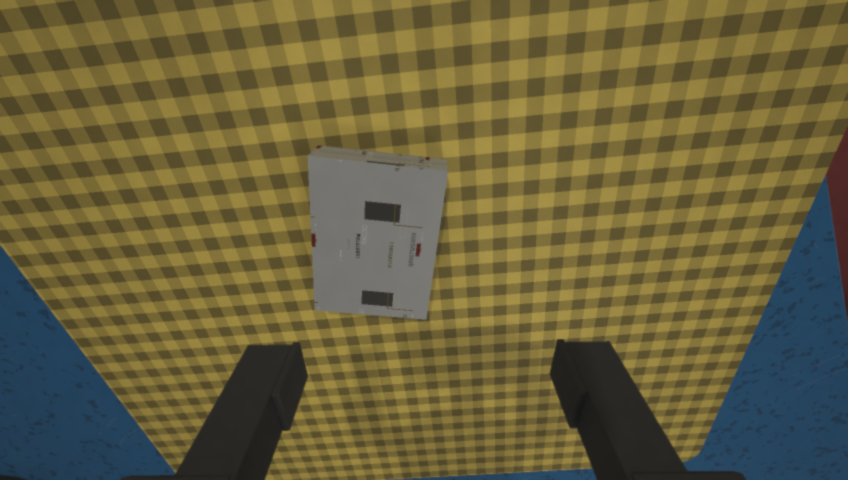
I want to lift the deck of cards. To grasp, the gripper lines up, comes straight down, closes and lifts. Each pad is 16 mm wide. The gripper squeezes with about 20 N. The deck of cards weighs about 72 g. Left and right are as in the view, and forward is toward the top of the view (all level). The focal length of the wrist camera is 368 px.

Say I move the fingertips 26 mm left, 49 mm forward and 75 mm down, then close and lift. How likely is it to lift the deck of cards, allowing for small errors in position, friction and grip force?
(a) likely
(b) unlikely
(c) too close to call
b

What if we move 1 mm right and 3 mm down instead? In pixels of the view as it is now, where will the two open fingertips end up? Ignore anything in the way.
(309, 351) and (551, 349)

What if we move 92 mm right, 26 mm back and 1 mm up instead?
(568, 411) and (795, 409)

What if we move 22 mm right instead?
(370, 358) and (619, 356)
